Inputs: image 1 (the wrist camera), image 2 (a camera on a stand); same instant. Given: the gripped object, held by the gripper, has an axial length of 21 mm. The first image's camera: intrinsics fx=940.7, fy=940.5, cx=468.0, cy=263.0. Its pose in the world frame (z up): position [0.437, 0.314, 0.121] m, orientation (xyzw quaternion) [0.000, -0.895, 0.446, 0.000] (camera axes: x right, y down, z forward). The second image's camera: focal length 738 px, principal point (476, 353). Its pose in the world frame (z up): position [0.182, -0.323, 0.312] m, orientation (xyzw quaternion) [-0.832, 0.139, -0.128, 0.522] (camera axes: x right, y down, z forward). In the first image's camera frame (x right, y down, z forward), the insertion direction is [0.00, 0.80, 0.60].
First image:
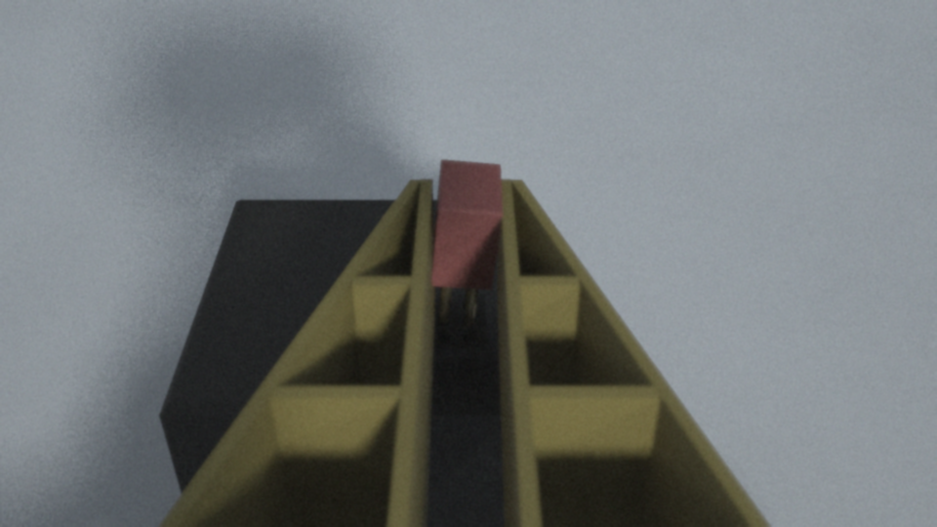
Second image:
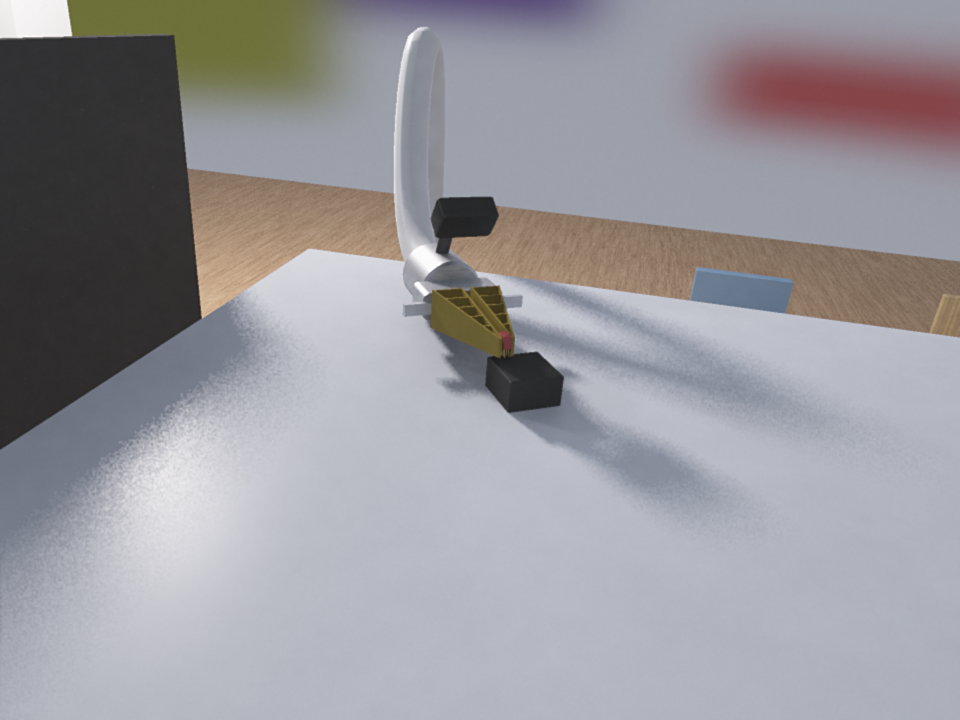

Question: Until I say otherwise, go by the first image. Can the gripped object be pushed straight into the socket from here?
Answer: Not yet. Tilt the gripped object's back end 6 degrees left and 2 degrees farther from the camera, pivoting on its tip. Shift the gripped object 1 mm closer to the camera. Then push it straight in.
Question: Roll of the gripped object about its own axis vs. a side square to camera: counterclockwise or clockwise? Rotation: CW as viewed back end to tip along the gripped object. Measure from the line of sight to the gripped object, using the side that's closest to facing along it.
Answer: counterclockwise
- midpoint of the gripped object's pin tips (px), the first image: (456, 304)
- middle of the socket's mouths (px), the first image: (456, 320)
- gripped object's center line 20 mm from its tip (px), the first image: (470, 189)
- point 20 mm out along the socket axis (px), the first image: (455, 203)
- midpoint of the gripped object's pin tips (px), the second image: (505, 355)
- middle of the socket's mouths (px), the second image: (504, 357)
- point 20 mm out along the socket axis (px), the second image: (506, 336)
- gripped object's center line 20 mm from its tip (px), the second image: (504, 334)
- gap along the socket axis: 2 mm
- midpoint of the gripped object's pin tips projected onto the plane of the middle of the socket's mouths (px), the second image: (505, 357)
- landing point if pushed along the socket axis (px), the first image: (456, 317)
